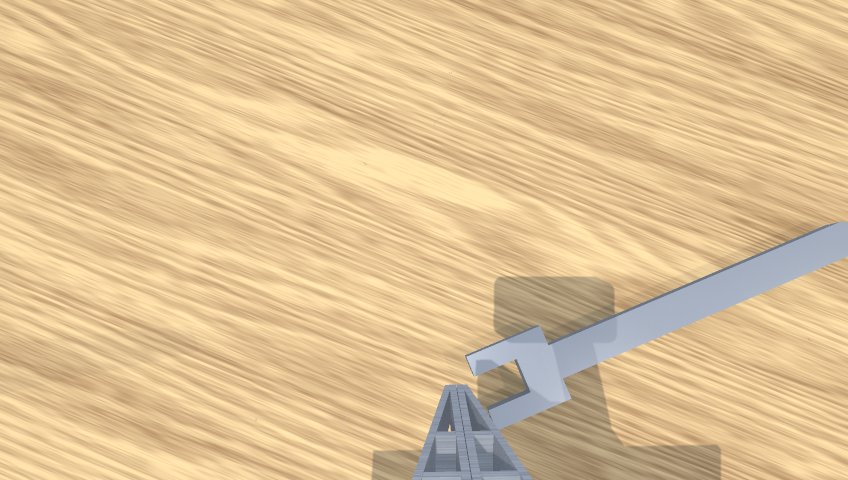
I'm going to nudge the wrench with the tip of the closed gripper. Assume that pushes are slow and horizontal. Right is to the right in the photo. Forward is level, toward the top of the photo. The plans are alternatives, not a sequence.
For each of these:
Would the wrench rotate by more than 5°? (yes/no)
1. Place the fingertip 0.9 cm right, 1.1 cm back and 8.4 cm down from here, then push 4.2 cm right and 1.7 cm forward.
no
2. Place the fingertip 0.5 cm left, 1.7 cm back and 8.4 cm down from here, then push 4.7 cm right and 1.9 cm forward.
no
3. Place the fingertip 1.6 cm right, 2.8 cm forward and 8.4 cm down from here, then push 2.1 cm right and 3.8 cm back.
yes
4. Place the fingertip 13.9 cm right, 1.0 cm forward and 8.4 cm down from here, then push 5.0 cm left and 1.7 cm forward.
yes
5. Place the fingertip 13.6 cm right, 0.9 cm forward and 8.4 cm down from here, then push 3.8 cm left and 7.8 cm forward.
yes
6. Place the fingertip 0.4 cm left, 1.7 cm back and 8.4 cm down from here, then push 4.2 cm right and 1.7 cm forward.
no
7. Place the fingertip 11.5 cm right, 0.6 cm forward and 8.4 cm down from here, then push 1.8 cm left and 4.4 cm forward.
yes
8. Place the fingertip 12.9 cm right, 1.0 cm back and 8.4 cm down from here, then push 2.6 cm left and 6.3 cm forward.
yes
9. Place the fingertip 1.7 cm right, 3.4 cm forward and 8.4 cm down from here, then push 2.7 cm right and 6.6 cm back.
yes
